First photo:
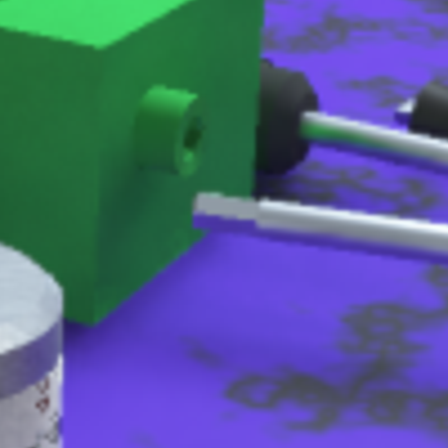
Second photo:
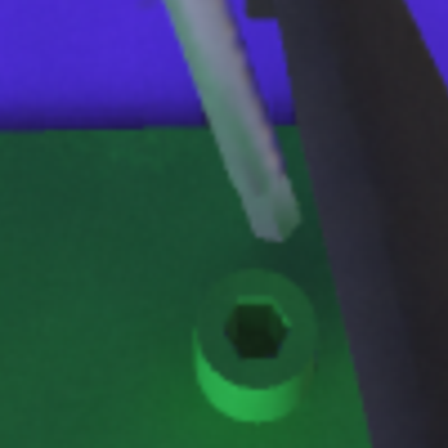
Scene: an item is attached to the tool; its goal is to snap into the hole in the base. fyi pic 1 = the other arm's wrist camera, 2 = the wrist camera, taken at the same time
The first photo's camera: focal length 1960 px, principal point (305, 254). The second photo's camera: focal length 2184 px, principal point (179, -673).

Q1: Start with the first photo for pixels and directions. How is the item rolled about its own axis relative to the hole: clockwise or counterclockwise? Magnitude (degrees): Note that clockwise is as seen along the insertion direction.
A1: clockwise, 18°
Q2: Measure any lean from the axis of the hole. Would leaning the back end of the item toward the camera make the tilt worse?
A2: No
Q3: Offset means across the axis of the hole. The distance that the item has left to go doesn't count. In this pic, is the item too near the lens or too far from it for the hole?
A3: Too far
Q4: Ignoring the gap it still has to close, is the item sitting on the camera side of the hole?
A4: No
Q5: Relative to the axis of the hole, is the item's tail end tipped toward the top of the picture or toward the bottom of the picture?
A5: up
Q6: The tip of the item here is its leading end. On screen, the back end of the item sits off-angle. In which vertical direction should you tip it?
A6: Down
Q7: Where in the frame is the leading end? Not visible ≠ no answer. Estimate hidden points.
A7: (195, 210)
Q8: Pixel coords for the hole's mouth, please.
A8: (193, 136)
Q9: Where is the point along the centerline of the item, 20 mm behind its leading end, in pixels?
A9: (327, 228)
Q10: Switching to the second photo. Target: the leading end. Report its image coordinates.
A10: (275, 217)
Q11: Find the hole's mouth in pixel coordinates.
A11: (256, 328)
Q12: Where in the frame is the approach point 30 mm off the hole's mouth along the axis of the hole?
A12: (264, 171)
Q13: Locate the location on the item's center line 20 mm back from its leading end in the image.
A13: (239, 116)
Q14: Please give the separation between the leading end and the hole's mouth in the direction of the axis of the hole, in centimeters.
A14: 0.21 cm
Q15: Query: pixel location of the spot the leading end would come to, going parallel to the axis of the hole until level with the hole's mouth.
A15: (275, 227)
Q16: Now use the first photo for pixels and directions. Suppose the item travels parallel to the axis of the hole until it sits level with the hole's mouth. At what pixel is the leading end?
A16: (182, 207)
